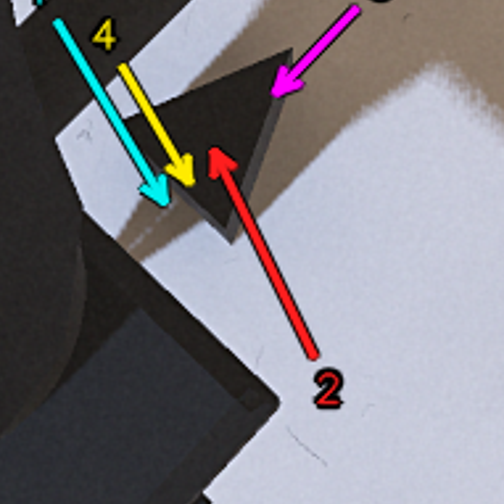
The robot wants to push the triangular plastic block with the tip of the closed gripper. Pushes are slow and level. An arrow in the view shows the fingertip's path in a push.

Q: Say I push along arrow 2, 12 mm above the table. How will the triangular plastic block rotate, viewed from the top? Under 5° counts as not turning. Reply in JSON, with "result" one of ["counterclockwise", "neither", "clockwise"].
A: {"result": "clockwise"}
